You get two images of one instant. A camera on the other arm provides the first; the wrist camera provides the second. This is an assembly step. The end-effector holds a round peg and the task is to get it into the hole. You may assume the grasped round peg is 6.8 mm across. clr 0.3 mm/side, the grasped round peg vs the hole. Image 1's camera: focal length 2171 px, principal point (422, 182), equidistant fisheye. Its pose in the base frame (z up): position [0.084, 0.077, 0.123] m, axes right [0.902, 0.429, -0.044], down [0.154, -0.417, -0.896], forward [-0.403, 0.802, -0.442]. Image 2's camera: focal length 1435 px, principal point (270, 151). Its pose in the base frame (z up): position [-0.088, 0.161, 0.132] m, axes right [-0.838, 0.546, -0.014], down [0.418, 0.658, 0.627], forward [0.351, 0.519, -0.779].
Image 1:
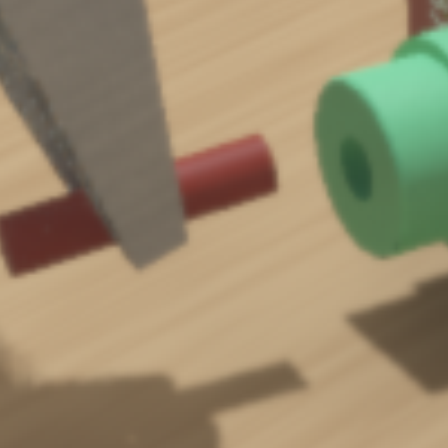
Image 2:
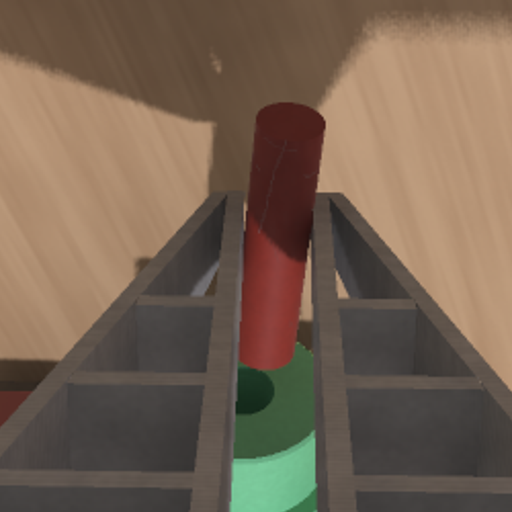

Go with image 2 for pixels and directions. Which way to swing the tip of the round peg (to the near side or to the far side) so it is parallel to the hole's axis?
Far side

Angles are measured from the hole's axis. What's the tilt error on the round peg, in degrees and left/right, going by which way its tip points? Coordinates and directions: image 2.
4° left

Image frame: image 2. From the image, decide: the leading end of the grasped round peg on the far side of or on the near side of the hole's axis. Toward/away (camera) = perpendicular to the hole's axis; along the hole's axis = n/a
Near side

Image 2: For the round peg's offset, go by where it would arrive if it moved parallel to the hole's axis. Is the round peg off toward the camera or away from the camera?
toward the camera
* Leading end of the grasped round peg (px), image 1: (265, 163)
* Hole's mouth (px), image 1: (356, 168)
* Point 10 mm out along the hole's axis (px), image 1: (273, 192)
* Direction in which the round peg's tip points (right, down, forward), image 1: [0.89, -0.29, 0.35]
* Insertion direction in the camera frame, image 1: [0.86, -0.26, 0.43]
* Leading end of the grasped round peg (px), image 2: (263, 348)
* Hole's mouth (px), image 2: (242, 390)
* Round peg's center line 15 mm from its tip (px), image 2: (276, 239)
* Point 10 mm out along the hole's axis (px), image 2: (243, 328)
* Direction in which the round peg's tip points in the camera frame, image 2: [-0.09, 0.82, 0.57]
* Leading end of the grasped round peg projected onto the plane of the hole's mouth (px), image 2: (261, 407)
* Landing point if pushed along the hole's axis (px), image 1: (345, 141)

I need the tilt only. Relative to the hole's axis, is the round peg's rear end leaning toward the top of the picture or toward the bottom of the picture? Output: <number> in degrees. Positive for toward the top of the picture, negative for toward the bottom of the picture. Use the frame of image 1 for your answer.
-2

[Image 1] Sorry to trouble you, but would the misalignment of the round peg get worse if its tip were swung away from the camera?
No

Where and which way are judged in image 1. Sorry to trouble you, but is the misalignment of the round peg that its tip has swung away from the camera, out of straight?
No
